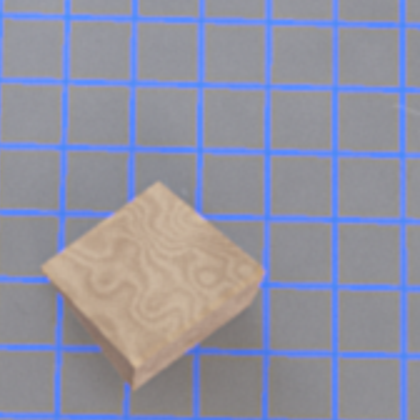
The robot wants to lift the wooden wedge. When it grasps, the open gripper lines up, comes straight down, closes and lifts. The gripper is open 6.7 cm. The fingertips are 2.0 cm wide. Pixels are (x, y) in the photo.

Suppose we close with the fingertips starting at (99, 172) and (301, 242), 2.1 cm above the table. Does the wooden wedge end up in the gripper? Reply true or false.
false
